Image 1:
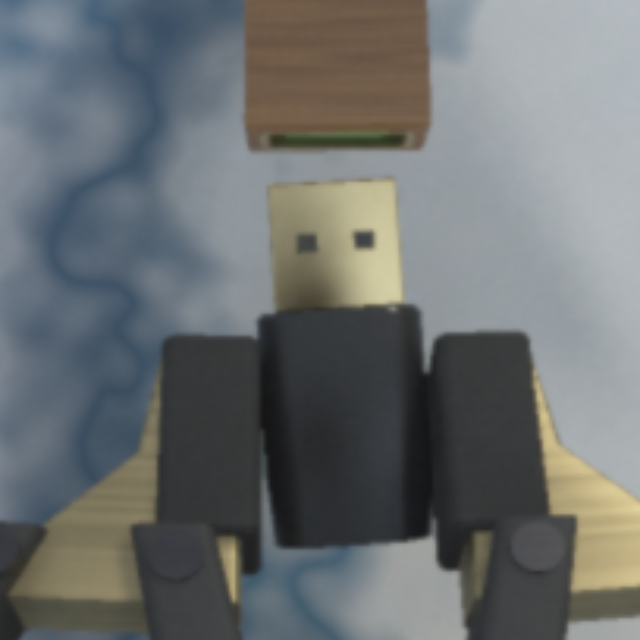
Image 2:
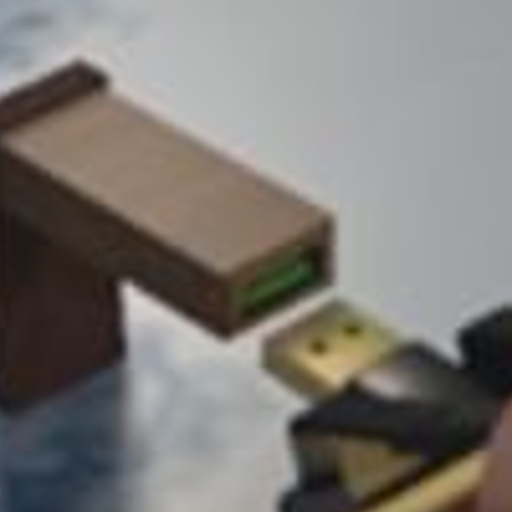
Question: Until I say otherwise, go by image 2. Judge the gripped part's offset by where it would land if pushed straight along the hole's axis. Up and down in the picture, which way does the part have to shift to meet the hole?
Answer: Up

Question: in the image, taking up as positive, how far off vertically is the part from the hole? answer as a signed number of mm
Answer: -4.0 mm

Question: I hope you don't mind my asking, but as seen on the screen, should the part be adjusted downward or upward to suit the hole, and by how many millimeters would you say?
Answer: Upward, 4.0 mm

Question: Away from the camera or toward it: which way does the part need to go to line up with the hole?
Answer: toward

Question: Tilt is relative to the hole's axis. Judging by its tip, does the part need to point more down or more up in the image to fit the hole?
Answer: down

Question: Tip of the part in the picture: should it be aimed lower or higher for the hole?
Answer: lower

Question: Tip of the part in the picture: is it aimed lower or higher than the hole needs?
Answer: higher

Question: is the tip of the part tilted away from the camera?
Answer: no

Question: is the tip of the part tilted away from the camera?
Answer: no

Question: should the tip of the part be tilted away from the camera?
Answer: yes
